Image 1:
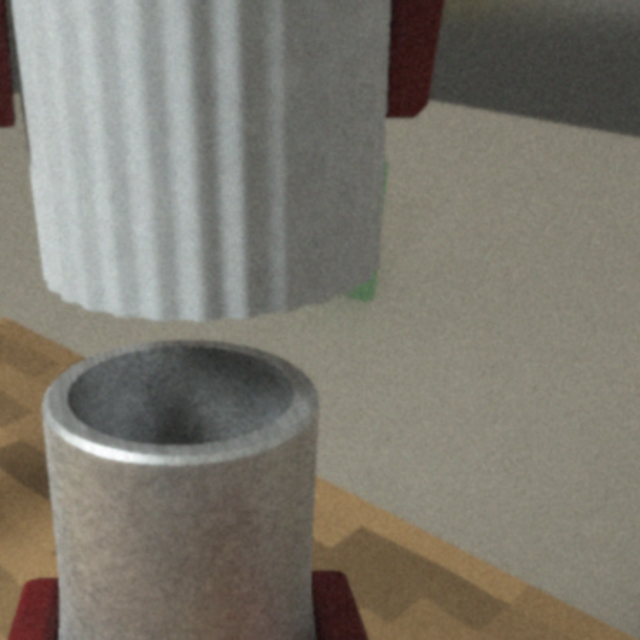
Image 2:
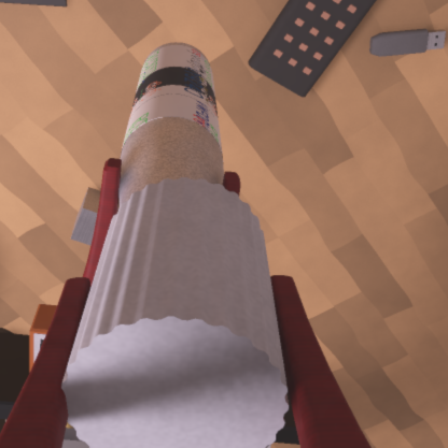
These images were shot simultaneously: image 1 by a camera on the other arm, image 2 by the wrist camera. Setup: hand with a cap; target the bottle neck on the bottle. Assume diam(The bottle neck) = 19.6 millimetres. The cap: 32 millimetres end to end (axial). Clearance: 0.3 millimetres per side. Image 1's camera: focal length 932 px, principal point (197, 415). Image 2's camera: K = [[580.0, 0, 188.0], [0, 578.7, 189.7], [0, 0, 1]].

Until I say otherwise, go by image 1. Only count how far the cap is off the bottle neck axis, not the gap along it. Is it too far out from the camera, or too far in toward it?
Too far out from the camera, 8 mm.
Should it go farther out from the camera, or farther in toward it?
Farther in toward the camera, 8 mm.
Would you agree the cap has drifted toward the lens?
No
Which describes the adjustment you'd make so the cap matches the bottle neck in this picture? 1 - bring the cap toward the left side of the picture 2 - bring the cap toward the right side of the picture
1
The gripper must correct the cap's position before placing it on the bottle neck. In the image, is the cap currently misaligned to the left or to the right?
To the right
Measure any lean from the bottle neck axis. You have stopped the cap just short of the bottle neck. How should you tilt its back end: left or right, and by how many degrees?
Right, 2°
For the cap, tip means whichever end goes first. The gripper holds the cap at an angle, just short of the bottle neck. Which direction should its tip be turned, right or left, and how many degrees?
Left, 2 degrees
